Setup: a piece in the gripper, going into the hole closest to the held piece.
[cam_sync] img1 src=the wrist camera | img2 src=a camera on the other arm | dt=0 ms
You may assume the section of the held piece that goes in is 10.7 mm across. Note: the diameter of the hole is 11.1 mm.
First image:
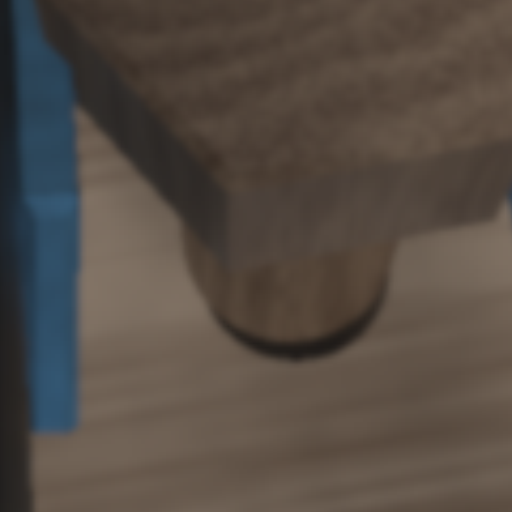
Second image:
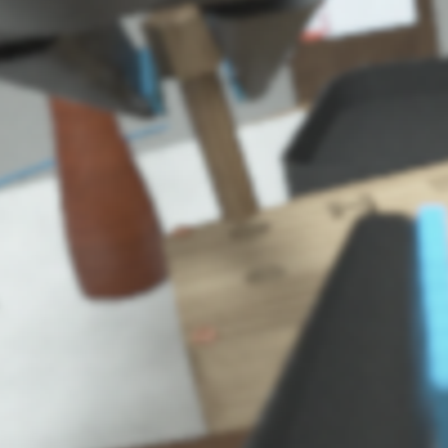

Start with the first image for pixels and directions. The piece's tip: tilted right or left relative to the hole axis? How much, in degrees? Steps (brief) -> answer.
Tip at (287, 237)
30 mm back along its center line: (305, 88)
If it were straight, that would be at (372, 99)
The difference has a component of 66.8 px left
At about 25.39 px/mm, that's 66.8 / 25.39 = 2.6 mm
Its upper end leans asin(2.6 / 30) = 5° that way, so its tip points right
=> right, 5°
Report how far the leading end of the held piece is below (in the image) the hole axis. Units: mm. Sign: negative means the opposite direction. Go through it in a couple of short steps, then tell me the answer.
Tip at (287, 237), hole at (293, 266)
Gap along the axis ≈ 17.6 mm
Pushed straight in, it lands at (253, 292)
Its miss has a component of 26.1 px down in the image
Scale that way ≈ 17.18 px/mm
Offset = 26.1 / 17.18 = 1.5 mm
=> 1.5
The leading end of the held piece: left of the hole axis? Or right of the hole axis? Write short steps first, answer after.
Tip at (287, 237), hole at (293, 266)
Gap along the axis ≈ 17.6 mm
Pushed straight in, it lands at (253, 292)
Its miss has a component of 41.1 px left
Scale that way ≈ 17.44 px/mm
Offset = 41.1 / 17.44 = 2.4 mm
=> left
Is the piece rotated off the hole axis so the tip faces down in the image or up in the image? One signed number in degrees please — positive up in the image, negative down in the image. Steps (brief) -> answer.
Tip at (287, 237)
30 mm back along its center line: (305, 88)
If it were straight, that would be at (372, 99)
The difference has a component of 12.8 px up in the image
At about 24.61 px/mm, that's 12.8 / 24.61 = 0.5 mm
Its upper end leans asin(0.5 / 30) = 1° that way, so its tip points down in the image
=> -1
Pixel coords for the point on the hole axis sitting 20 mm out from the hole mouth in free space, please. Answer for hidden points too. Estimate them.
(339, 198)
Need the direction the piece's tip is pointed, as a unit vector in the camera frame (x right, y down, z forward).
[0.11, 0.23, 0.97]
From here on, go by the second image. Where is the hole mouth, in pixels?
(265, 274)
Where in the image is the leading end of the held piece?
(241, 215)
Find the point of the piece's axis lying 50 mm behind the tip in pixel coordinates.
(180, 20)
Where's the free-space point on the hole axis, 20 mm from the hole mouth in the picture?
(249, 202)
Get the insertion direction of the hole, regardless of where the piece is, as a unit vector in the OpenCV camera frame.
[0.17, 0.87, 0.46]
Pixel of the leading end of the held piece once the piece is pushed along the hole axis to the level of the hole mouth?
(255, 278)
